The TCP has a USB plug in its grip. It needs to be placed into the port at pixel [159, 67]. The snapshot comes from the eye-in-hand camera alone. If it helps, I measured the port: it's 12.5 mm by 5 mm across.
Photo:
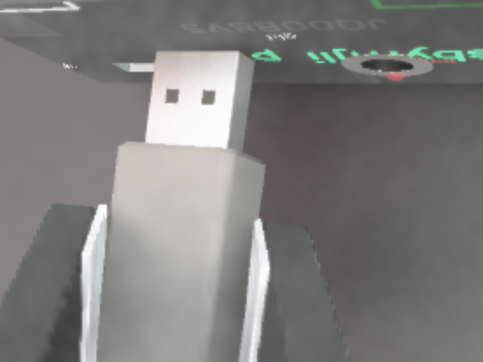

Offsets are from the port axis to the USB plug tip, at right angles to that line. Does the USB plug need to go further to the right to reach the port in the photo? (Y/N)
N

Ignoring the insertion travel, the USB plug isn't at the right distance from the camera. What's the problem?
It's too close to the camera.

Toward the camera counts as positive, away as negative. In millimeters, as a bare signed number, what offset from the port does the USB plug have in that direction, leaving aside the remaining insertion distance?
11.7

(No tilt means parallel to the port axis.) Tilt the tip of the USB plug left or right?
Left

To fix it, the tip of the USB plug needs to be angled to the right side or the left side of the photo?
It needs to be angled to the left side.

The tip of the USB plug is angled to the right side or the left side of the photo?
It is angled to the right side.
